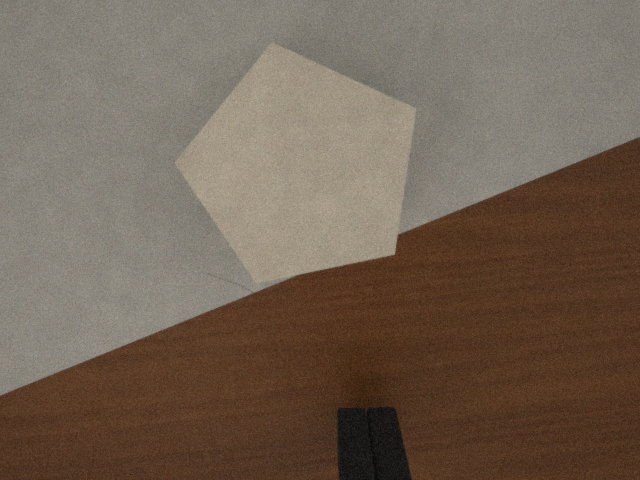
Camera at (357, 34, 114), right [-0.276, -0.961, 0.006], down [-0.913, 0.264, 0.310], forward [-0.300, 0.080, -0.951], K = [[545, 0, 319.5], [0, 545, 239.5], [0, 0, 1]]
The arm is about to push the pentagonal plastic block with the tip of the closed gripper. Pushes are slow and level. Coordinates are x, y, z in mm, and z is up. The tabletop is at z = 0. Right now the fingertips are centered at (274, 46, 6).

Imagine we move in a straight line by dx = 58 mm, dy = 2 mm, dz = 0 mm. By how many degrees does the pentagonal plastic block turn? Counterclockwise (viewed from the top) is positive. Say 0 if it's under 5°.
-15
